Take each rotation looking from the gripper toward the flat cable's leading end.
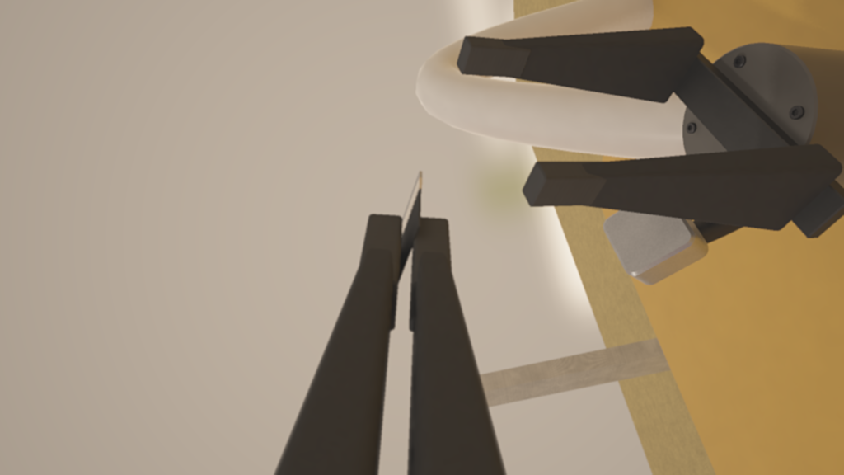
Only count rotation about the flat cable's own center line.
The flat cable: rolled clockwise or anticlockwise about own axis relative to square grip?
clockwise
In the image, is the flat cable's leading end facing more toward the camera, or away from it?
away
